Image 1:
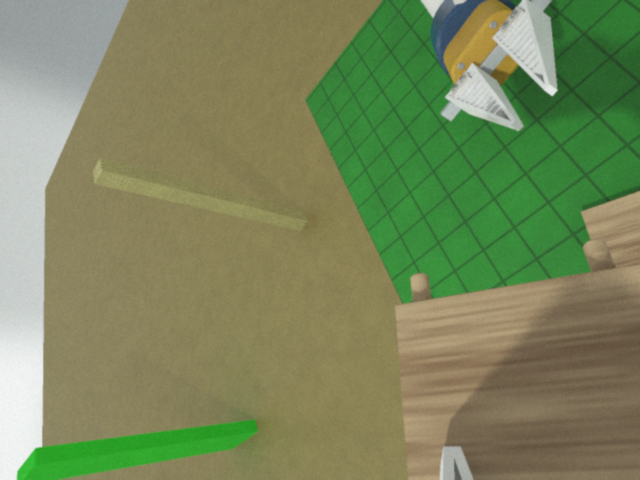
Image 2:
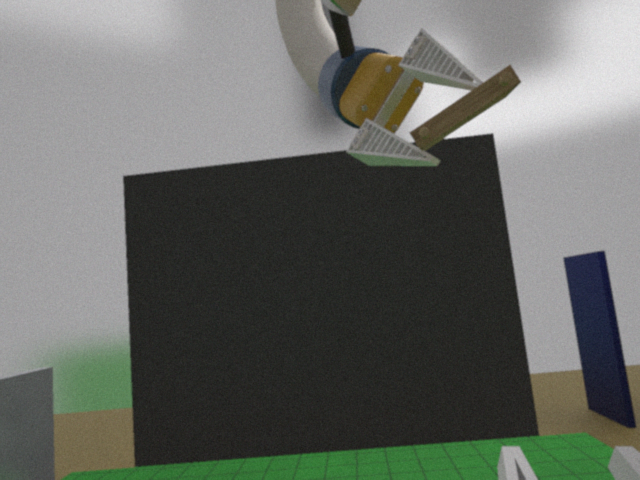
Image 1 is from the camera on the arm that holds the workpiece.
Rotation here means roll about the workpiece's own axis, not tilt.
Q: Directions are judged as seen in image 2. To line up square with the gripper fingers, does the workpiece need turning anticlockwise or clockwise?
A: Anticlockwise
